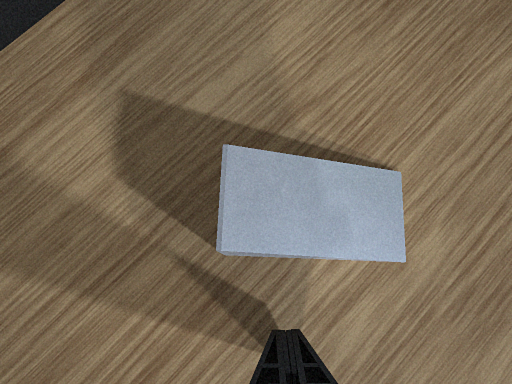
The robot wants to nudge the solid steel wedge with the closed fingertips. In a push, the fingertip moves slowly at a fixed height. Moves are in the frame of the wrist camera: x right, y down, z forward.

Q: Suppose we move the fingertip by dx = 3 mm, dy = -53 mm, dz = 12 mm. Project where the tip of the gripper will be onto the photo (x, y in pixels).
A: (290, 220)

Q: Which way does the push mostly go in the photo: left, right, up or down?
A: up

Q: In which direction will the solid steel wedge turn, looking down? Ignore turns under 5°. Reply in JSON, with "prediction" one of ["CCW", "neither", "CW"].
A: {"prediction": "neither"}
